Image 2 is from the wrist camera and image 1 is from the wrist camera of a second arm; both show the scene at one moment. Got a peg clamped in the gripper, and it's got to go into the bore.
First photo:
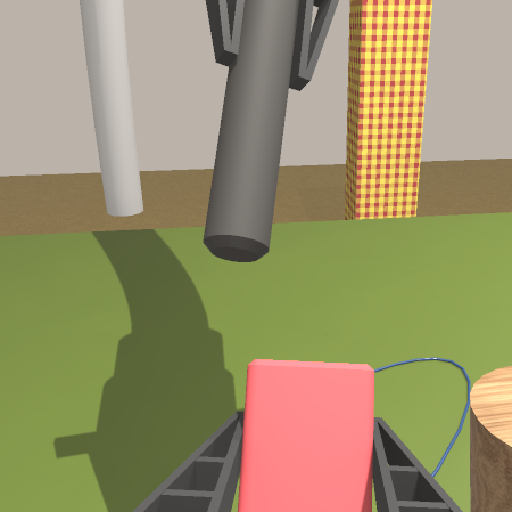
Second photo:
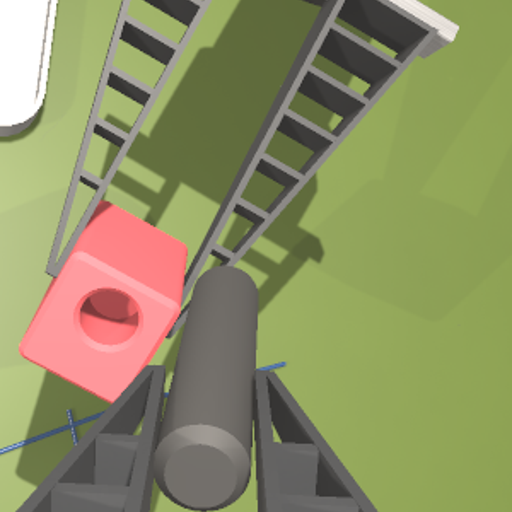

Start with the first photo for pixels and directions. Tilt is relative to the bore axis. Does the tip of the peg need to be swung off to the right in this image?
Yes.
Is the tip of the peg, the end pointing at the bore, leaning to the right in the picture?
No
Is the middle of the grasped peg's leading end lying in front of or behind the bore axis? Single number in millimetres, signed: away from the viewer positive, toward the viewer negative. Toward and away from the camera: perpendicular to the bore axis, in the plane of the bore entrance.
-28.0
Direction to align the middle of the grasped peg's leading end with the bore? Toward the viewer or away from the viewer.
Away
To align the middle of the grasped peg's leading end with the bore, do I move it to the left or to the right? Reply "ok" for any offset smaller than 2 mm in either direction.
Right
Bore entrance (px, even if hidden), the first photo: (308, 367)
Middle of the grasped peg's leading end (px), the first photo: (235, 255)
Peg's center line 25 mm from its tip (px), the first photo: (249, 151)
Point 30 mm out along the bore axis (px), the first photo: (313, 256)
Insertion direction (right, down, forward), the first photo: [-0.05, 0.97, -0.23]
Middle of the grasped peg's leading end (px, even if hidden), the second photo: (225, 293)
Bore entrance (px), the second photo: (108, 320)
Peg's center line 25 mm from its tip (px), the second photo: (219, 341)
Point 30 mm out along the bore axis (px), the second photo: (90, 379)
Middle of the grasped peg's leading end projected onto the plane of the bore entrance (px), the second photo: (226, 260)
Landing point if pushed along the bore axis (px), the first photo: (228, 346)
